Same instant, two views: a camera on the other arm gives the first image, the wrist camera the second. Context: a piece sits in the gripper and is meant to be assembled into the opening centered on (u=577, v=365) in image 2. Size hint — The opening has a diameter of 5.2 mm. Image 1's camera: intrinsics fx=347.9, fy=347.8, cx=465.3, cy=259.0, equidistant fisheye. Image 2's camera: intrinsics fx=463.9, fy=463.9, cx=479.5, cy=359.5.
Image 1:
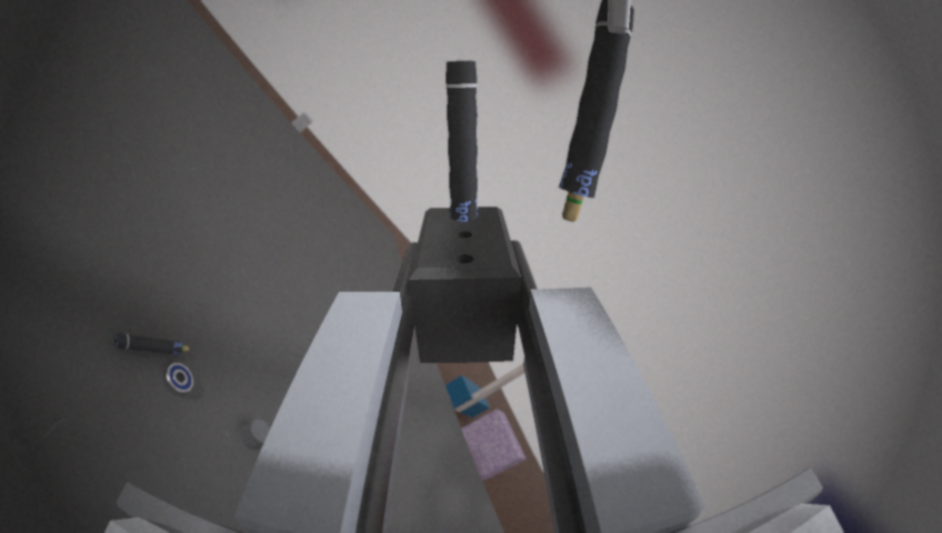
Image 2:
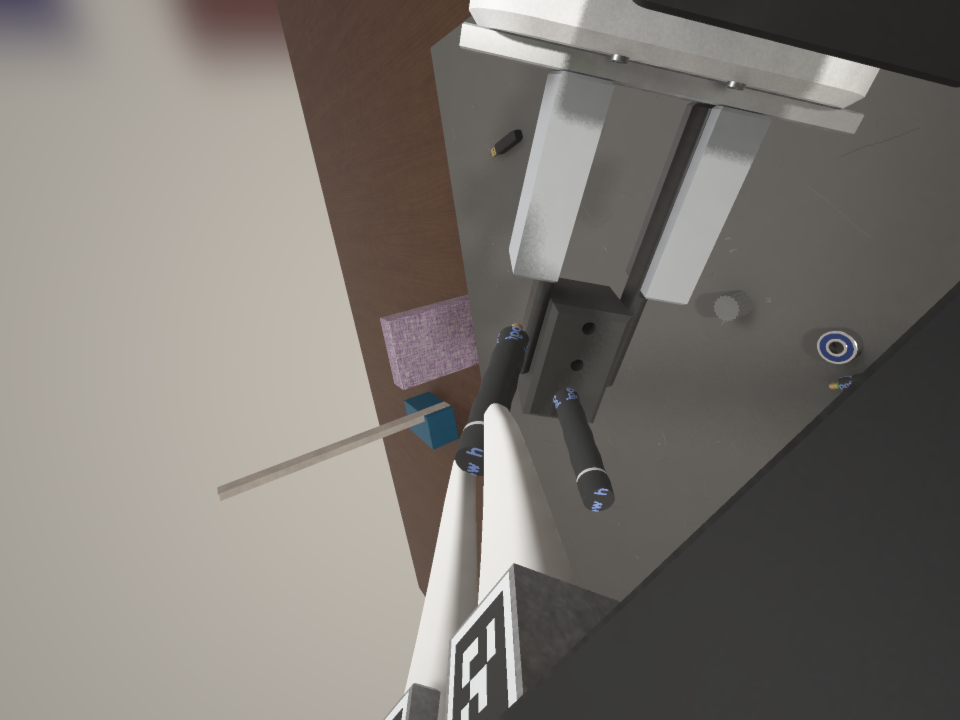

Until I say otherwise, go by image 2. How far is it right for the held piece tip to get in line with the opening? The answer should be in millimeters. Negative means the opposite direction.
15.9
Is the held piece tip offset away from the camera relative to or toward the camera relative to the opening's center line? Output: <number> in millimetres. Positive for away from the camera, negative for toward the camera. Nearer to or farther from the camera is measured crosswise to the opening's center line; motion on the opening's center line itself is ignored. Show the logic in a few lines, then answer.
Image 2: tip at [517, 327], opening at [577, 365]
Image 1: tip at [568, 220], opening at [464, 234]
Let g be the gap along the axis, d the offset away from image 2's camera, and s the offset to the right in image 2
s ≈ -15.9 mm
In image 2 it looks -19.0 mm out along the axis: 0.53 g + 0.85 d + 0.07 s = -19.0
In image 1 it looks 3.6 mm out along the axis: 0.9 g + 0.37 d - 0.22 s = 3.6
Solving: g = 11.8 mm, d = -28.4 mm
Final answer: -28.4
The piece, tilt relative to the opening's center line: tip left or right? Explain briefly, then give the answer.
Tip at [517, 327]
50 mm back along its center line: [485, 428]
If it were straight, that would be at [535, 414]
The difference has a component of 53.3 px left
At about 4.05 px/mm, that's 53.3 / 4.05 = 13.2 mm
Its back end leans asin(13.2 / 50) = 15° that way, so its tip points right
Final answer: right
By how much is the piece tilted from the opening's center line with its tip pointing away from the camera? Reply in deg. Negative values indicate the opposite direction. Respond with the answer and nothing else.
-1
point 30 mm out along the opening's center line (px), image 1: [462, 140]
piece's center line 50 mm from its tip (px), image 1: [611, 42]
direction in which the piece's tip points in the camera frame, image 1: [-0.20, 0.92, 0.35]
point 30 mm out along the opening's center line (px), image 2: [595, 410]
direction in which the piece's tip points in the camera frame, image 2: [0.23, -0.56, 0.80]
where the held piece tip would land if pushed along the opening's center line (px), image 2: [514, 313]
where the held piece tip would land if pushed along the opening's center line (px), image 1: [563, 258]
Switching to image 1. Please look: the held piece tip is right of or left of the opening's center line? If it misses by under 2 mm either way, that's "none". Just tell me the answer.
right
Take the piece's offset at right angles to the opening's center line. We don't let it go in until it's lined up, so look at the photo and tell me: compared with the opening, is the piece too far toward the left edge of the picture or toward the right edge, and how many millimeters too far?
Toward the right edge, 30.3 mm
